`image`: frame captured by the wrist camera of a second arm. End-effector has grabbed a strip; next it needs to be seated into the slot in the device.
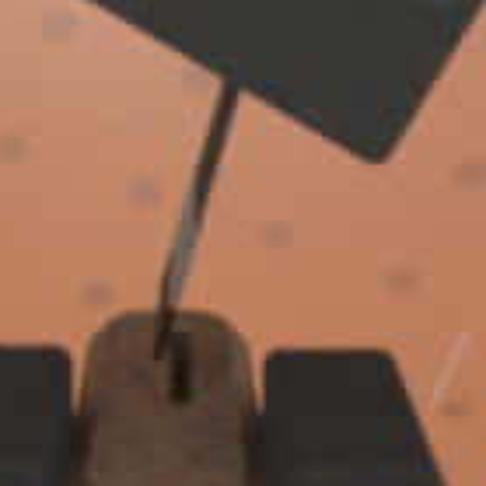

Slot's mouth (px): [180, 362]

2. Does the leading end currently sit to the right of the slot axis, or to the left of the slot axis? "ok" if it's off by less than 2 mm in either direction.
ok

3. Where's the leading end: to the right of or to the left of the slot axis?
Left
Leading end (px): [160, 321]
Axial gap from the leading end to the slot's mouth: 3 mm
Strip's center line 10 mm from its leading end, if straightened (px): [161, 186]
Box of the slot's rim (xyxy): [171, 328, 191, 403]

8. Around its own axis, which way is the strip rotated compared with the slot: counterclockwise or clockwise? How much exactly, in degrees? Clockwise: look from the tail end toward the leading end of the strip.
1° clockwise
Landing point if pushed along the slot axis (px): [160, 365]
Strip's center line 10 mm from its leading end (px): [198, 193]

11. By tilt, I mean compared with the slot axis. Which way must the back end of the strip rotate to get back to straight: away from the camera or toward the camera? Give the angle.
Away from the camera, 3°
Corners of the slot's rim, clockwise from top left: [171, 328], [189, 328], [191, 403], [171, 402]
